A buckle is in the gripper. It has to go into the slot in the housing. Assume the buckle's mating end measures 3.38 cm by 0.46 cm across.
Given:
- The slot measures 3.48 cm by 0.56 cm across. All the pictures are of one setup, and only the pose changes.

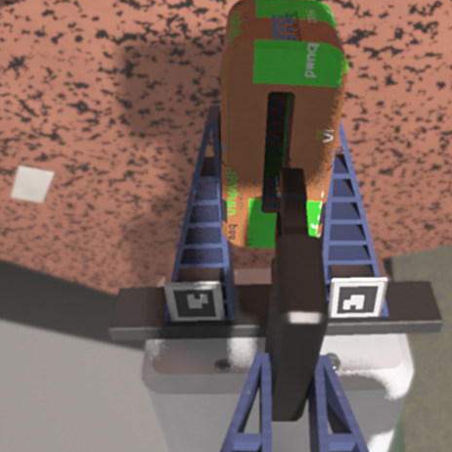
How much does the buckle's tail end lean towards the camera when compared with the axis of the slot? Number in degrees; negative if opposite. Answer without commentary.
0

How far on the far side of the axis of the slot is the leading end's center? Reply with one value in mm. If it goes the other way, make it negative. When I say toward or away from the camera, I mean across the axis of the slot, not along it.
7.8

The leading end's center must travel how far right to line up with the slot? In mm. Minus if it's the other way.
-1.5

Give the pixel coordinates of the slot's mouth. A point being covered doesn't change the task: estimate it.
[276, 157]

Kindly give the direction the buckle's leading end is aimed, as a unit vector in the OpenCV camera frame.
[0.00, -0.81, 0.58]

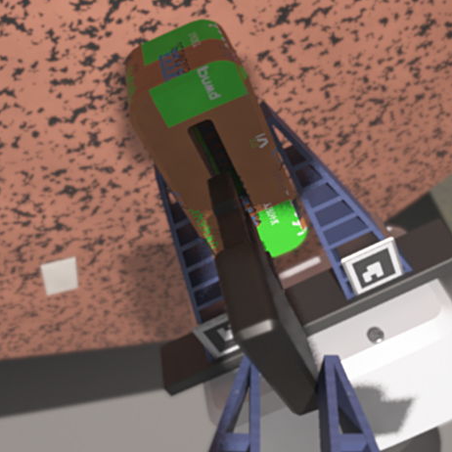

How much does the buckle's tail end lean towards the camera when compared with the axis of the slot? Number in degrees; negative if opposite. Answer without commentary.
-3

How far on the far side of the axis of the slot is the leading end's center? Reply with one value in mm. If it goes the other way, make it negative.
3.0

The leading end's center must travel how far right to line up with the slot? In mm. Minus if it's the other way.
-0.4

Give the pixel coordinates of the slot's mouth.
[227, 180]

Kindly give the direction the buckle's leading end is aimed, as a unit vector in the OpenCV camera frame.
[-0.23, -0.80, 0.55]

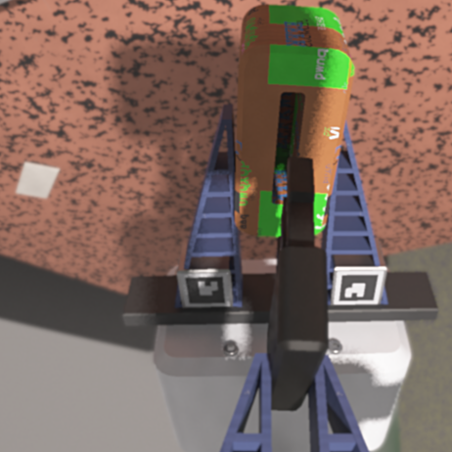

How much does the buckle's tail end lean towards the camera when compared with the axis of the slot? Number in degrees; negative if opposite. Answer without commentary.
-11

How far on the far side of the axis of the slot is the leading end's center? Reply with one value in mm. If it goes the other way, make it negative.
-4.1

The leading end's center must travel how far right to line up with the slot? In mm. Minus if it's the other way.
-0.7

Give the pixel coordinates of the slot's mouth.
[287, 152]

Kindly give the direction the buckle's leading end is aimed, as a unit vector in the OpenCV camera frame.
[0.03, -0.91, 0.42]

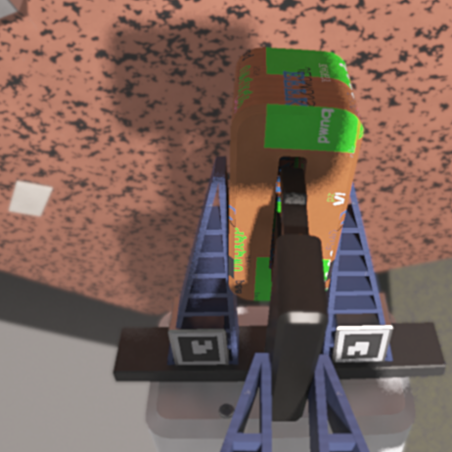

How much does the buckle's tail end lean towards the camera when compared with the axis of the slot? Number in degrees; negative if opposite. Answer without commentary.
0

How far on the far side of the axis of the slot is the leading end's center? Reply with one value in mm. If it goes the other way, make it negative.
0.0

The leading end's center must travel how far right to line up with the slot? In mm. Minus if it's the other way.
0.0

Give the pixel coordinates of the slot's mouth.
[286, 219]

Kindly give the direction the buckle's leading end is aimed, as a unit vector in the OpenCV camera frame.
[0.00, -0.81, 0.58]

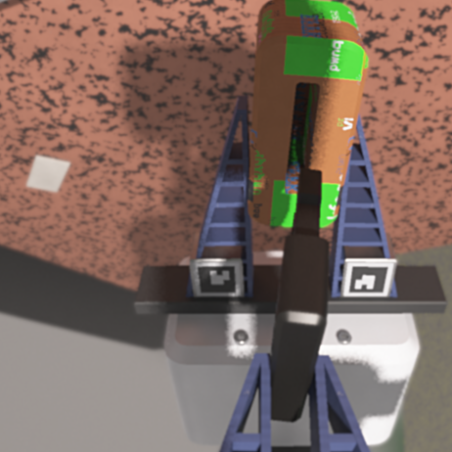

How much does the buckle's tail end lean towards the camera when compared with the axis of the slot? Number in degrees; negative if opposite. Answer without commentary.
1

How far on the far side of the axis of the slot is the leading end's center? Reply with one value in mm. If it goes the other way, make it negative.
2.6

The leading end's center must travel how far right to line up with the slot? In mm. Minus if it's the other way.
0.5

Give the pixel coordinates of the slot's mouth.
[301, 142]

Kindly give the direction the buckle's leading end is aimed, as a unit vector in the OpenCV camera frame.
[0.10, -0.81, 0.58]

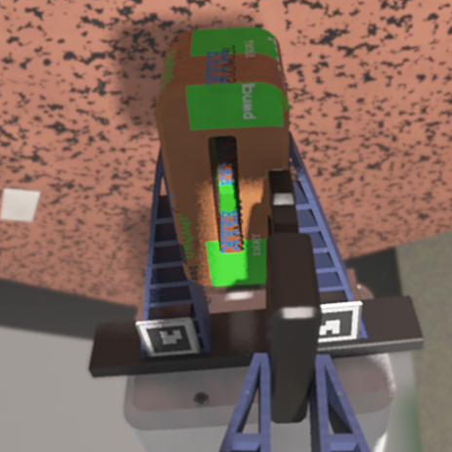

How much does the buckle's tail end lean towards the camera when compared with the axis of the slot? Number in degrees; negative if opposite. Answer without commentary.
3

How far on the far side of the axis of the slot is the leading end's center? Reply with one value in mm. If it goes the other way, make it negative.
5.3

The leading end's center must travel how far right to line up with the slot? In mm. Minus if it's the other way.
-10.7

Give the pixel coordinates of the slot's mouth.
[226, 200]

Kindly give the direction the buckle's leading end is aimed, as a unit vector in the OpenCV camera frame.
[-0.05, -0.79, 0.61]

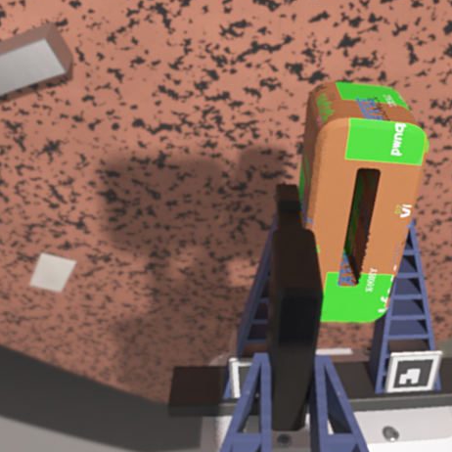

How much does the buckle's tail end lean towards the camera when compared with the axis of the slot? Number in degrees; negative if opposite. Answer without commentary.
0

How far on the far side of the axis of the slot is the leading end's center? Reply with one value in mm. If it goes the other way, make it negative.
-5.1

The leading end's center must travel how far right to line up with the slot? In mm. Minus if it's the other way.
17.5

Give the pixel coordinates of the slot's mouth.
[357, 231]

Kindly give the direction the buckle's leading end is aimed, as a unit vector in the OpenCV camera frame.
[-0.02, -0.69, 0.73]

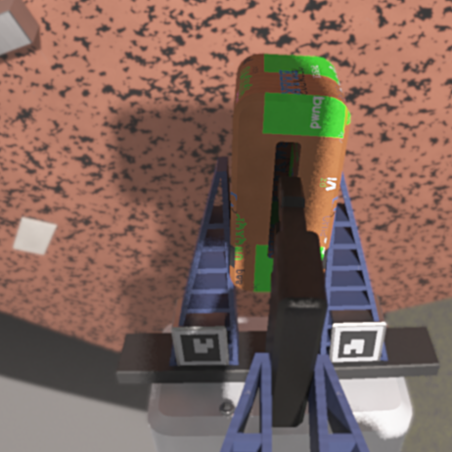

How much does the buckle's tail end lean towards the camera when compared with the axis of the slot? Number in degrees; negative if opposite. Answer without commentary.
0

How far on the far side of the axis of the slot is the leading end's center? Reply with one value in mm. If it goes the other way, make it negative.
-0.2

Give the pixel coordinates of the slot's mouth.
[282, 205]

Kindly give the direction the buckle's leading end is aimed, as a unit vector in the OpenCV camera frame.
[-0.01, -0.74, 0.67]
